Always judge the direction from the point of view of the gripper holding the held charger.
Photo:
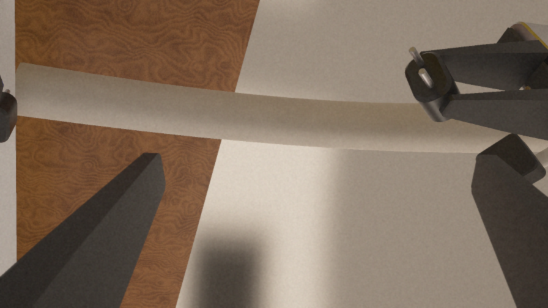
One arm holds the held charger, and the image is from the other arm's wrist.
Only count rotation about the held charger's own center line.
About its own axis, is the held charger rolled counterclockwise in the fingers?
yes
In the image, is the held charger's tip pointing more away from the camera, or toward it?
toward
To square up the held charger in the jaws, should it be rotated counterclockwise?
no
